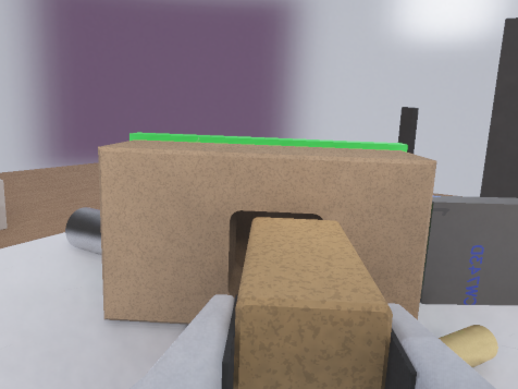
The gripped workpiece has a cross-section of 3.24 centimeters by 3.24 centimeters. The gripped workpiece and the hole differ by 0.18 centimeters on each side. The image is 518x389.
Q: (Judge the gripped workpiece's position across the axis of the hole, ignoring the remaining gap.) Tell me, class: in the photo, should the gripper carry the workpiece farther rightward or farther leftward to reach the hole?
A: It should carry it farther leftward.
